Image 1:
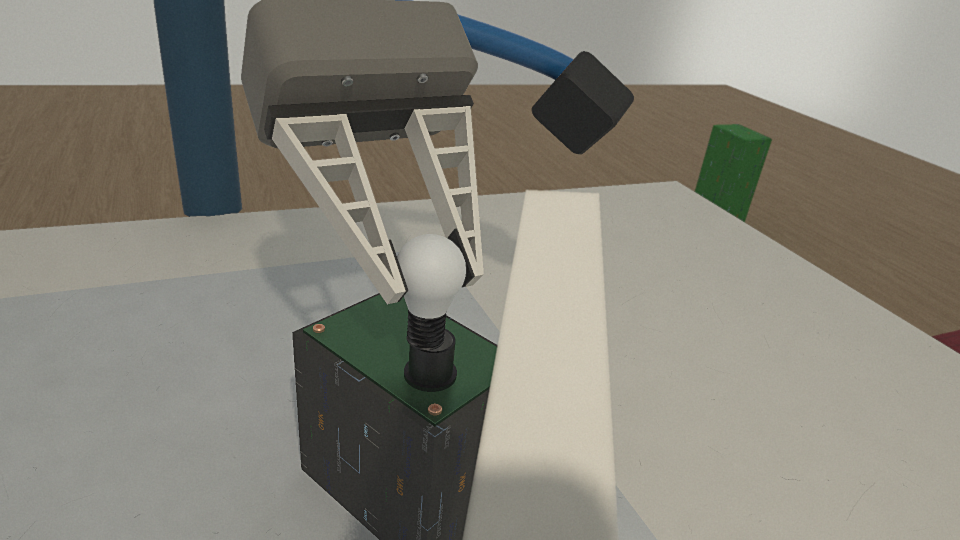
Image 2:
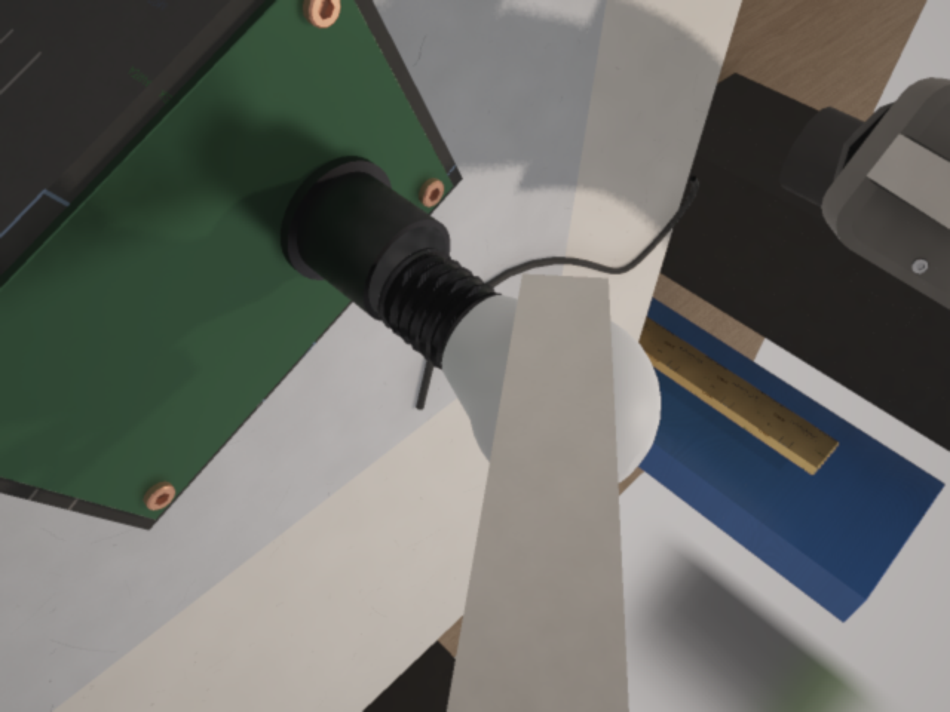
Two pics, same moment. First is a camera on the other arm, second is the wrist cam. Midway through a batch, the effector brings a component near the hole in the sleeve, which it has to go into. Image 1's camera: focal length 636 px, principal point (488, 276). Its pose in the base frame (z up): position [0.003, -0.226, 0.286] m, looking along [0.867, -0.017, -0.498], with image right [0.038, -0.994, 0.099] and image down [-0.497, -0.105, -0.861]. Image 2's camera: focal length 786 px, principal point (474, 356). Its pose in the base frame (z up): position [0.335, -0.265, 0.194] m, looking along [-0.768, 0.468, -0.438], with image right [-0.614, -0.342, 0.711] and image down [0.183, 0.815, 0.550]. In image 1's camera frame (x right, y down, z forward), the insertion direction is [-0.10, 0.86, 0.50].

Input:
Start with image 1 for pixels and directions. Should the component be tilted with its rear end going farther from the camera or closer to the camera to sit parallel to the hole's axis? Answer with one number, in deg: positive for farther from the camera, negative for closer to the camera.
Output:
-1

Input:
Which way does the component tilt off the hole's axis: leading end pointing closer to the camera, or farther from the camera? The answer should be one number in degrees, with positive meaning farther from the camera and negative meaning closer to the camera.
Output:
-1

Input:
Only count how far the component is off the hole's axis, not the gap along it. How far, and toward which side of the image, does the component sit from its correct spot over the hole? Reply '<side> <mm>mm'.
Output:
left 3mm

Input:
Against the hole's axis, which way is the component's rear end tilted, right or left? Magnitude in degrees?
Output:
1° right

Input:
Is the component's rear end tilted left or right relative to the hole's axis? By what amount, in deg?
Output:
1° right

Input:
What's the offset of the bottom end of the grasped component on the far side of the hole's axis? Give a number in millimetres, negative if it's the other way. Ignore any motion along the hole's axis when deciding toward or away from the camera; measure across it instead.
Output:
-2

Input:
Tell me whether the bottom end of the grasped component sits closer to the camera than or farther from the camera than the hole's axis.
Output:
Closer
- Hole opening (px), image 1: (432, 339)
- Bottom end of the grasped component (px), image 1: (425, 340)
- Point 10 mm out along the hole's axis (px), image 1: (434, 320)
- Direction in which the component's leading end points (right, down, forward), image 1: [-0.11, 0.87, 0.48]
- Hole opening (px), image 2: (408, 271)
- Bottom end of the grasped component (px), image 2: (412, 287)
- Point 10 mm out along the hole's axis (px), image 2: (448, 301)
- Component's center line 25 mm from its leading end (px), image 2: (513, 365)
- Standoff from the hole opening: 0 mm
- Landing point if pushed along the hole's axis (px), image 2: (410, 286)
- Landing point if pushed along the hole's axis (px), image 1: (425, 340)
